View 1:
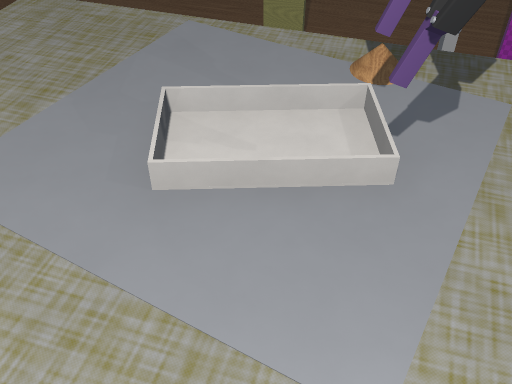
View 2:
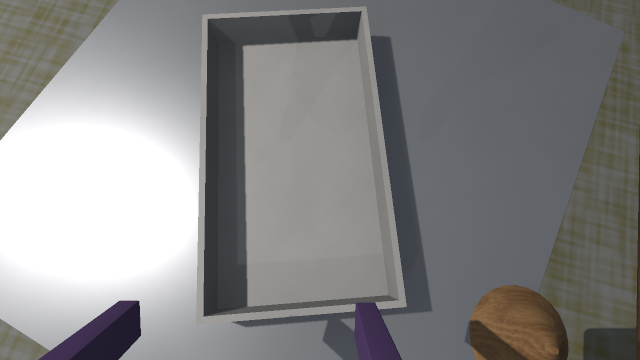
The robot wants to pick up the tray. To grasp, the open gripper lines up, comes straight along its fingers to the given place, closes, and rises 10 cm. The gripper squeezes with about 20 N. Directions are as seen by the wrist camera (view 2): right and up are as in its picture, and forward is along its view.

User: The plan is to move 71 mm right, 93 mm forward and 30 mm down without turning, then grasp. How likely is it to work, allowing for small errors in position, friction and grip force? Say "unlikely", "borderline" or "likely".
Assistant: unlikely

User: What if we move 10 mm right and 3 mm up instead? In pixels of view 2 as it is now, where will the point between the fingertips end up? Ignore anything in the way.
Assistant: [274, 310]

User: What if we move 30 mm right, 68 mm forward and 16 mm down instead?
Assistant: [325, 295]

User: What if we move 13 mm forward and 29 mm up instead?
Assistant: [255, 234]

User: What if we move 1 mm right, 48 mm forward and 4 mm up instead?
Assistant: [271, 271]
